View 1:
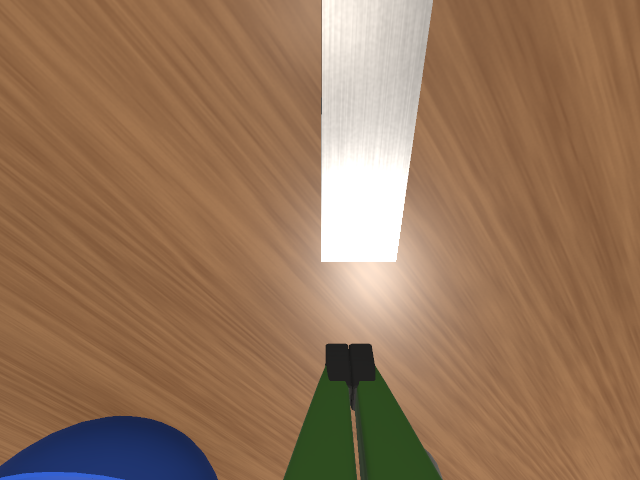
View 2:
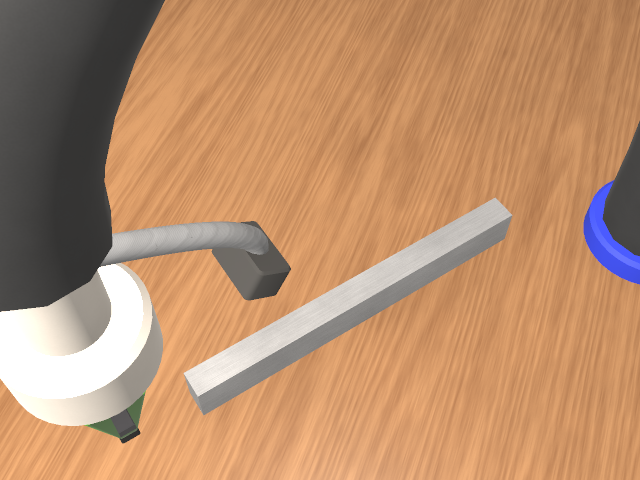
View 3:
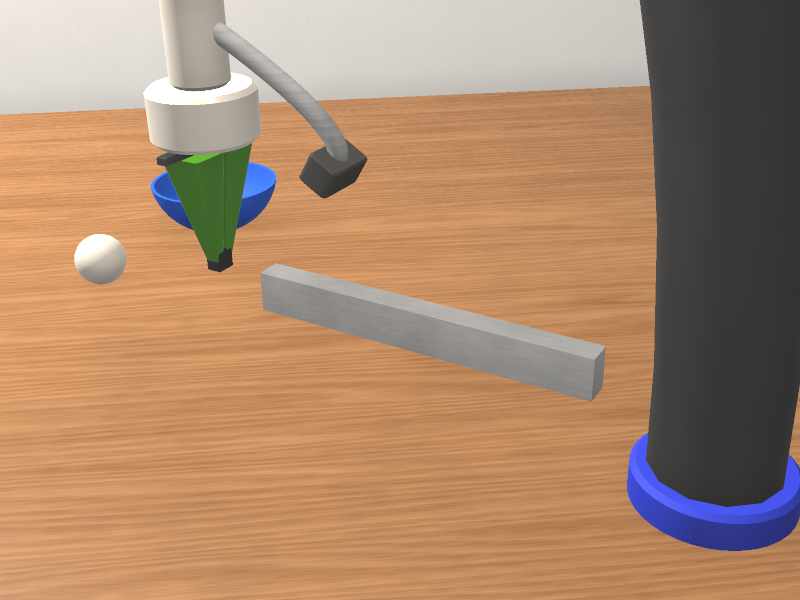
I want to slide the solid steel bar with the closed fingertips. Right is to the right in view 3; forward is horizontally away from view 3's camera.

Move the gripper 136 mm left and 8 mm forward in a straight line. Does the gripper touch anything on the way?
Yes.
